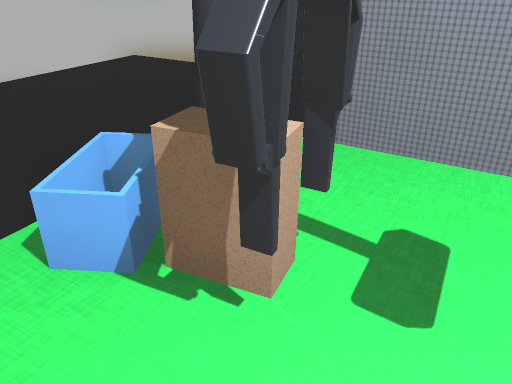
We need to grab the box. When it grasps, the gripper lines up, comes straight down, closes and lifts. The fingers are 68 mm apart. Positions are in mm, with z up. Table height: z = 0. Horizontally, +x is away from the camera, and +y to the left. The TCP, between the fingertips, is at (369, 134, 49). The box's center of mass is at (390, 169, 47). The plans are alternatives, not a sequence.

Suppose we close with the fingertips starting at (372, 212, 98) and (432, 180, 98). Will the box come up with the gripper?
No

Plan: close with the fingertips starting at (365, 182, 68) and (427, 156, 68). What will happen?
It's held firmly, and lifts cleanly.

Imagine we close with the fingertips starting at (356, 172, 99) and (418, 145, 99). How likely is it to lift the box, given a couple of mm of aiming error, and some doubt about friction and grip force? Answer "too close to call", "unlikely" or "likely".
unlikely

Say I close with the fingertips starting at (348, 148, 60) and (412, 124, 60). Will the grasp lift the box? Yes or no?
Yes

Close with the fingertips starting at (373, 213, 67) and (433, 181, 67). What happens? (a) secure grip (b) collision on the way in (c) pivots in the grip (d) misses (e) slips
a

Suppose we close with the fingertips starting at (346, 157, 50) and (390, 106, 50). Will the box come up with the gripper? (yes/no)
no

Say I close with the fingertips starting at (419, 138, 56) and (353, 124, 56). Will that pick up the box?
No.

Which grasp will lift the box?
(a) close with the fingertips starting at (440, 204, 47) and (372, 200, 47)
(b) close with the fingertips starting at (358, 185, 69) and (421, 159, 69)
(b)

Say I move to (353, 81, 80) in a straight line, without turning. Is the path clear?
Yes
